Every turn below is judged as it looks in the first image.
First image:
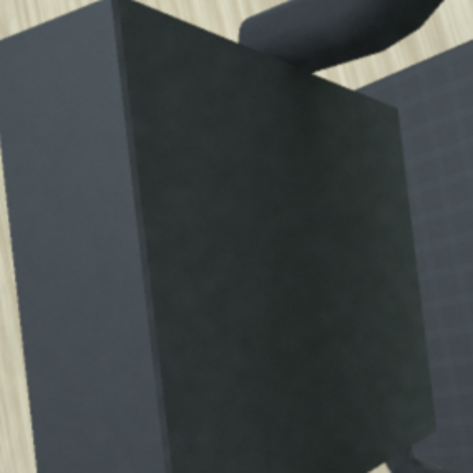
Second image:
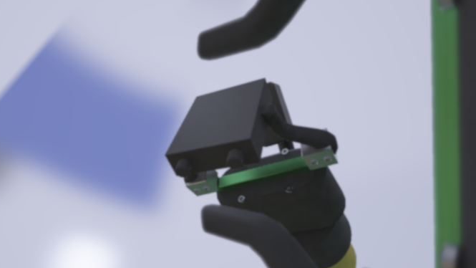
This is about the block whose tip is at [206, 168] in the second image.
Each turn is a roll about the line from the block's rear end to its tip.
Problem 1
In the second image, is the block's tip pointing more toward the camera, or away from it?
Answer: toward
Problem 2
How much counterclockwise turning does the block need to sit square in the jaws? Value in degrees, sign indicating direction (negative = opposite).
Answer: -5.4
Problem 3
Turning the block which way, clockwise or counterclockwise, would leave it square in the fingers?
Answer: clockwise
